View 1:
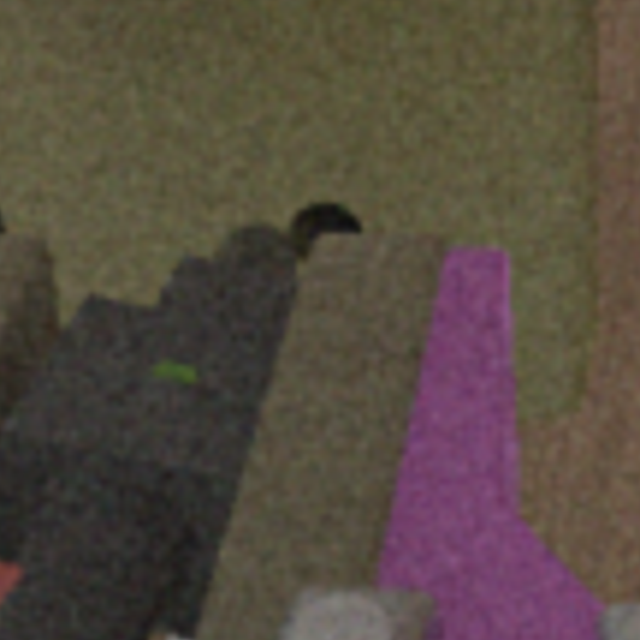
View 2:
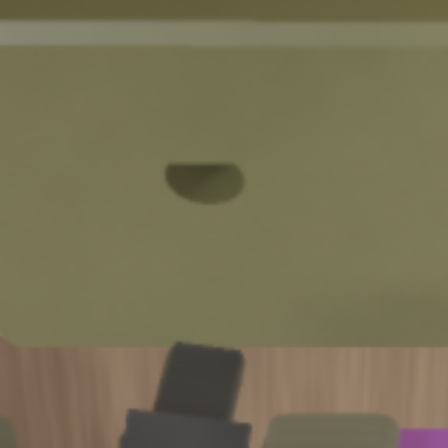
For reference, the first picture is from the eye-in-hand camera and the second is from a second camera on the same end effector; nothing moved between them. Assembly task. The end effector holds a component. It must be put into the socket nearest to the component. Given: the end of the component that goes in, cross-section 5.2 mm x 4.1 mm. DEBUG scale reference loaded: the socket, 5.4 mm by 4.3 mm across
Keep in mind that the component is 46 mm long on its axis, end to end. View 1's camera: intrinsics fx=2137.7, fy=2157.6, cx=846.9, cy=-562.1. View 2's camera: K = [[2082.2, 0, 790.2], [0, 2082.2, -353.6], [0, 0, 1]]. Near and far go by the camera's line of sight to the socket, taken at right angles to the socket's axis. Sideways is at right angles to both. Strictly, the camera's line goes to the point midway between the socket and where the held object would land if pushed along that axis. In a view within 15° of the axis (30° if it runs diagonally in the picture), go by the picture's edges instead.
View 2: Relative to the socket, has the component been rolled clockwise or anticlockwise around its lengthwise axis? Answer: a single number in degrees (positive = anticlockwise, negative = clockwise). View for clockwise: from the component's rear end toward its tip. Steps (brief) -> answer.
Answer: Across its tip, its midline runs from [166, 353] to [246, 363]
Matched to the socket, that would run from [167, 358] to [246, 358]
So it's rolled about 13° clockwise
Final answer: -13

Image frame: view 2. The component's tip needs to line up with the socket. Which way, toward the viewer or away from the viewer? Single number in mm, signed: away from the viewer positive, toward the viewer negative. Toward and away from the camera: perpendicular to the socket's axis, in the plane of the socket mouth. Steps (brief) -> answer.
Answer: View 2: tip at [206, 358], socket at [204, 178]
View 1: tip at [258, 259], socket at [325, 238]
Let g be the gap along the axis, d the offset away from view 2's camera, and s the offset to the right in view 2
s ≈ 3.0 mm
In view 2 it looks 11.1 mm out along the axis: 0.78 g + 0.62 d - 0.01 s = 11.1
In view 1 it looks 2.7 mm out along the axis: 0.48 g - 0.87 d + 0.11 s = 2.7
Solving: g = 11.4 mm, d = 3.6 mm
Final answer: -3.6
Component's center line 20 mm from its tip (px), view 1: [168, 436]
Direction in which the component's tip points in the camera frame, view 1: [-0.02, -0.11, 0.99]
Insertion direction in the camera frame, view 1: [-0.02, -0.11, 0.99]
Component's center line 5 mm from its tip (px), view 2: [190, 426]
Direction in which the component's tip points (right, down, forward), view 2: [-0.02, -0.59, 0.81]
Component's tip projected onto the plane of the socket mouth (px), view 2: [240, 219]
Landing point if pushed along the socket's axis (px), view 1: [298, 179]

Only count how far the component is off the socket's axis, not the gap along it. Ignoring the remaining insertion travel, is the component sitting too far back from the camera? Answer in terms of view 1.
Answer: No.

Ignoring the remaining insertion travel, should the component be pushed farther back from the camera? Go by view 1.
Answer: Yes.
